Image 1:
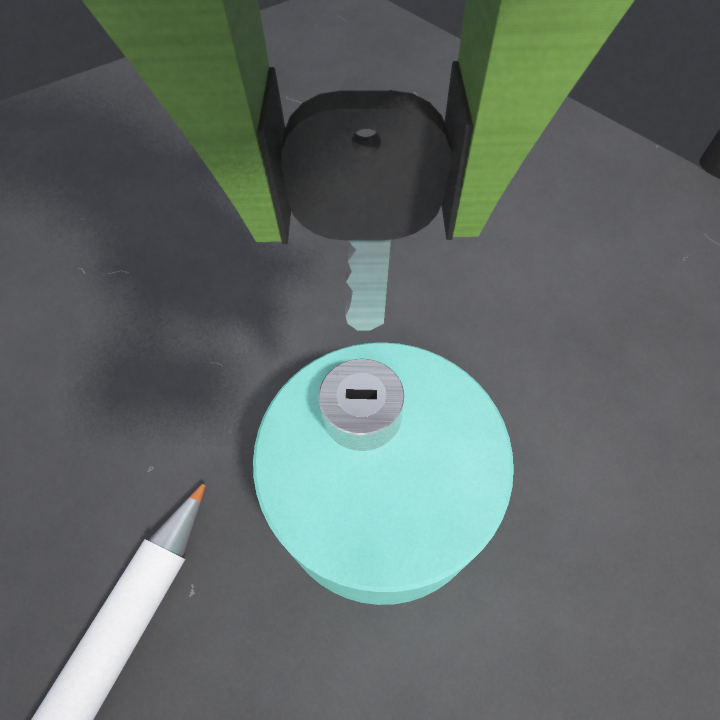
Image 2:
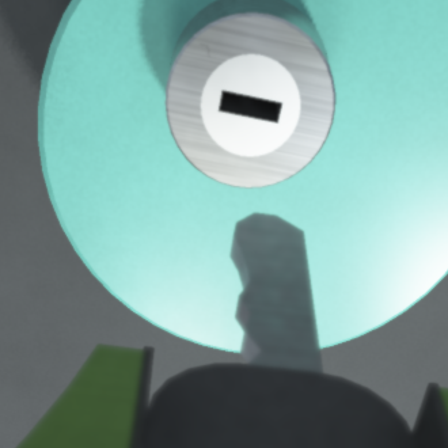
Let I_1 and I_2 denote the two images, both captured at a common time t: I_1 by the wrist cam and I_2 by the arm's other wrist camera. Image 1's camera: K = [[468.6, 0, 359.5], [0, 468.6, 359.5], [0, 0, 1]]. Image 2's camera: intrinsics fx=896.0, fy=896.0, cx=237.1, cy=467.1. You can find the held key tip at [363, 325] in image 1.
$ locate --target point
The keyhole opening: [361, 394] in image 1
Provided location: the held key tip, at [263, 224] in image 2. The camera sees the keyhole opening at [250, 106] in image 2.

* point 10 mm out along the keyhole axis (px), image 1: [360, 377]
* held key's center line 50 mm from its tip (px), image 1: [366, 129]
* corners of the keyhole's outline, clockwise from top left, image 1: [346, 389], [377, 389], [376, 399], [345, 398]
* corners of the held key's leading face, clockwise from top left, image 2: [254, 212], [276, 215], [272, 235], [250, 232]
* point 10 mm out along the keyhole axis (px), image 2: [251, 129]
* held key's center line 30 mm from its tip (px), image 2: [275, 380]
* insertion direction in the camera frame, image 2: [0.00, -0.64, 0.77]
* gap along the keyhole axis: 37.0 mm
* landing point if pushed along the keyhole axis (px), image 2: [258, 119]
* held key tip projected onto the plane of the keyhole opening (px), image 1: [366, 399]
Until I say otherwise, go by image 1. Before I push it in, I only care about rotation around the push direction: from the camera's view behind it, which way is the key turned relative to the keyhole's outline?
Counterclockwise
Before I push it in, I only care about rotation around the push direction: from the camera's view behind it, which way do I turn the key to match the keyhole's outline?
Clockwise
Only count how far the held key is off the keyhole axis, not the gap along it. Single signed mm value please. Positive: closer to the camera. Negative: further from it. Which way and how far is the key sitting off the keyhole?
1.7
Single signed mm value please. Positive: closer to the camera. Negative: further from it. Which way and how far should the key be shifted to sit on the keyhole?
-1.7
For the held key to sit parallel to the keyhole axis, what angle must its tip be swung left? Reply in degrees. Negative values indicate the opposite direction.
-1
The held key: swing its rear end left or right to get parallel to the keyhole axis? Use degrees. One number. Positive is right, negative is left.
-1
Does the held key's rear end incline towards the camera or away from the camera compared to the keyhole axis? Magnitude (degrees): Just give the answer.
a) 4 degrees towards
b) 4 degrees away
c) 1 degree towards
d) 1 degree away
a
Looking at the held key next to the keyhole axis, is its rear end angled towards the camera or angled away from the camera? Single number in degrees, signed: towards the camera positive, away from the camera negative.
4
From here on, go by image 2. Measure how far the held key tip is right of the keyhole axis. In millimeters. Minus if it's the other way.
1.1
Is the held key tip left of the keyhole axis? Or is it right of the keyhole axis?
right
